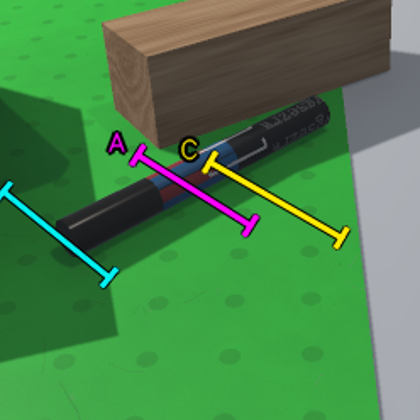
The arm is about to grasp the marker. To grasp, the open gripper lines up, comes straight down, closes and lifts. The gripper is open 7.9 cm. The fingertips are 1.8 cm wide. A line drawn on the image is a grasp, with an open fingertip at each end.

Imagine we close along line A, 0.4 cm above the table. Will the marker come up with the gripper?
Yes.
